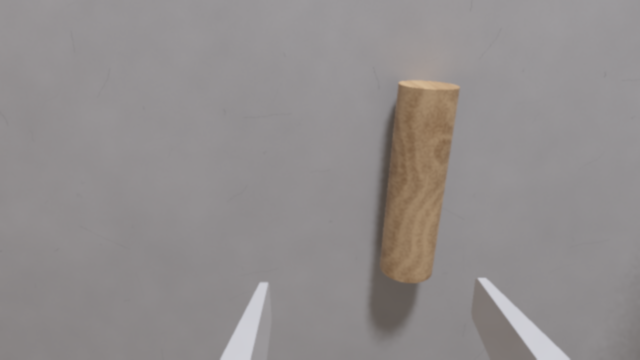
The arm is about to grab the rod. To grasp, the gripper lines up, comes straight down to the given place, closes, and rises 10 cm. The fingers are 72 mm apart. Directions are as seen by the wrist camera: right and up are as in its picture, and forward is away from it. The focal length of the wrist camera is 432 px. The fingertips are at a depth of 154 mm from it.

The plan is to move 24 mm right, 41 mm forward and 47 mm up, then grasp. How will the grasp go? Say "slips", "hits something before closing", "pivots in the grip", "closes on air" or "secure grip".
secure grip
